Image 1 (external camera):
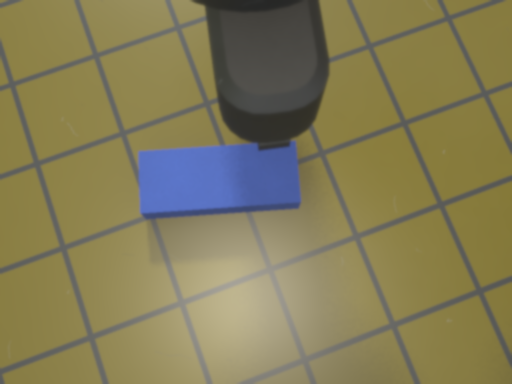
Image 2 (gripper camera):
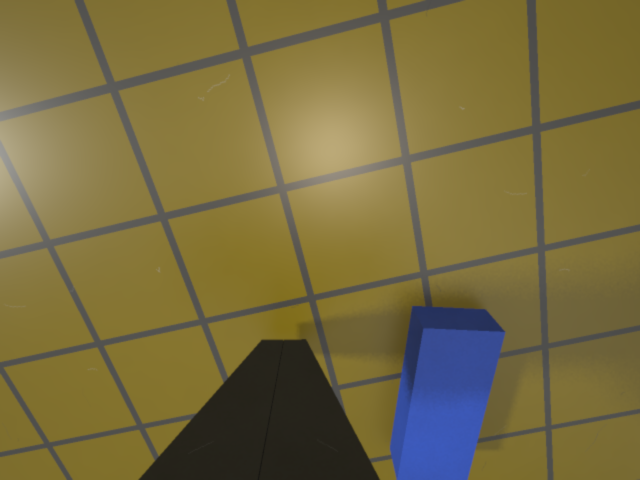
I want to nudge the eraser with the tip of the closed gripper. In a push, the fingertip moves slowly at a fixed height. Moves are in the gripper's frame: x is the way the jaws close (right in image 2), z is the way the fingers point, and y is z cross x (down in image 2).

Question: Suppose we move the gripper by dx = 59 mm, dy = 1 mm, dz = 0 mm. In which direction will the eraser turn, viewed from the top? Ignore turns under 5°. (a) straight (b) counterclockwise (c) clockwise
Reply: c
